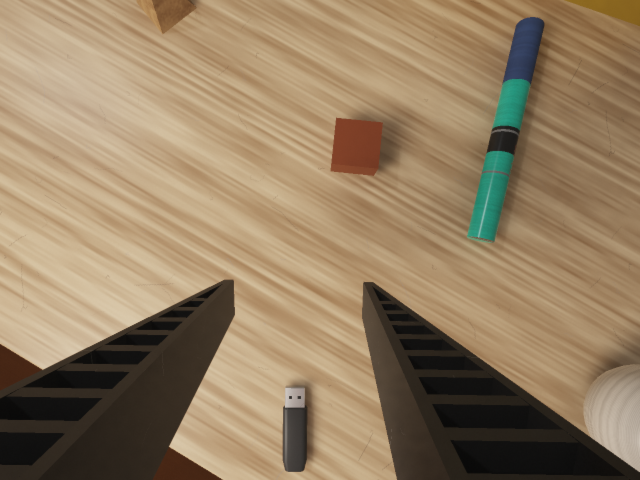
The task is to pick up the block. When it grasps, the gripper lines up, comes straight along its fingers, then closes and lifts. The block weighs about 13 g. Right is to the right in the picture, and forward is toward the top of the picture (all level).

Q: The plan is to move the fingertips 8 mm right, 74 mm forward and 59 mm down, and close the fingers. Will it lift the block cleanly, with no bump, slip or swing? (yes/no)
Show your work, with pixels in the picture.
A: Open fingertips: [271, 167] and [363, 168]
Their height above the table: 9 mm
Way in: a finger hits the block at [372, 168].
Answer: no
